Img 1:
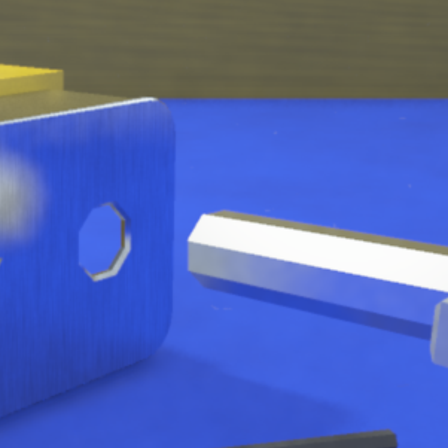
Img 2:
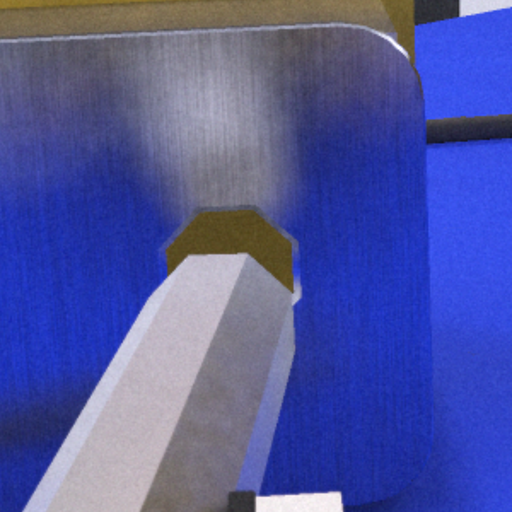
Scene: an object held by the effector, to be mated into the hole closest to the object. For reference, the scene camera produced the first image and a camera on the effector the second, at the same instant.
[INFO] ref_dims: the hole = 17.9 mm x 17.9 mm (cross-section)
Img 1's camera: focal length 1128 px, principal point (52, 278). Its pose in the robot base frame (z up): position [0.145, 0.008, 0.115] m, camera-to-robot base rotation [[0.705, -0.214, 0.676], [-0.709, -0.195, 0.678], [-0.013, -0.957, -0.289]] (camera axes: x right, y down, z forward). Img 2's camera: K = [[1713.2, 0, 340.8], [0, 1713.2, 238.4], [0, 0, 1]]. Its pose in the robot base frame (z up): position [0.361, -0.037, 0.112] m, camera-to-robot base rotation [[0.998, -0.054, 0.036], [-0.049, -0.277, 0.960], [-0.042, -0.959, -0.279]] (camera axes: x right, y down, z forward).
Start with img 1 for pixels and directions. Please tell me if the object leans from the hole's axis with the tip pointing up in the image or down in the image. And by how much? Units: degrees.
Down, 1°
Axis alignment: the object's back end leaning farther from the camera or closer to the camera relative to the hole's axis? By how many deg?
Closer, 6°
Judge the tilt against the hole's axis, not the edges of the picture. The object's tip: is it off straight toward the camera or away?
Away, by 6°.
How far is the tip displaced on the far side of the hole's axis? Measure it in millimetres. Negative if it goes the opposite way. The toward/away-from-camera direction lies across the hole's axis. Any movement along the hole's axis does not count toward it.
-2
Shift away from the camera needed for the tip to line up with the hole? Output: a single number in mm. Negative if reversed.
2
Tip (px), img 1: (211, 248)
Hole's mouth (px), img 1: (105, 241)
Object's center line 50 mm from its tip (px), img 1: (394, 284)
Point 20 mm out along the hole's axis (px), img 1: (165, 255)
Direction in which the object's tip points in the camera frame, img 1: [-0.64, -0.17, 0.75]
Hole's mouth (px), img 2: (230, 273)
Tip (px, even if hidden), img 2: (223, 321)
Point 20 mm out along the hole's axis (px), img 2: (228, 318)
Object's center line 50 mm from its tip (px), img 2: (161, 470)
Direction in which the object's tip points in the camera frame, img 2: [0.05, -0.23, 0.97]
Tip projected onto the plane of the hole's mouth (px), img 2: (227, 244)
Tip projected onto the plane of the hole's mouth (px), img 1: (104, 224)
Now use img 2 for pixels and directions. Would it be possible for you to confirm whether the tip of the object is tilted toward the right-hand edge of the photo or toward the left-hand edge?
It is tilted toward the right-hand edge.
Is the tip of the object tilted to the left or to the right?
The tip is tilted to the right.
